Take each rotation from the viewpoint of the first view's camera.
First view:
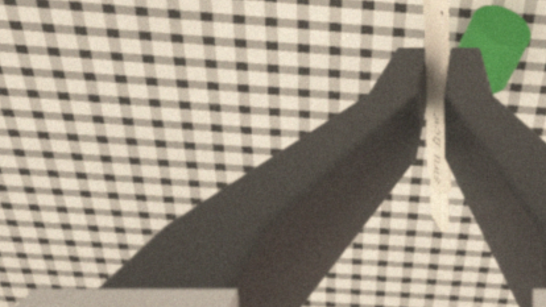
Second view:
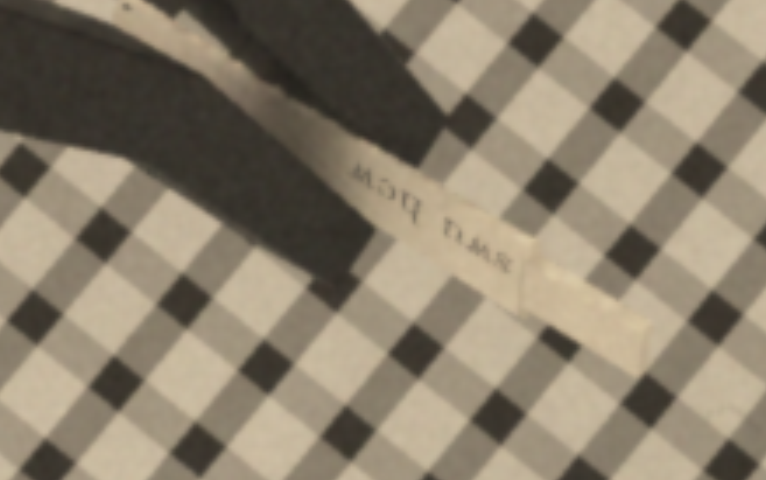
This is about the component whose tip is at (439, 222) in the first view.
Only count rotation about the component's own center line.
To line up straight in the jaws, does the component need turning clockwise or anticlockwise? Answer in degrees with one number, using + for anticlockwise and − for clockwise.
-25.7
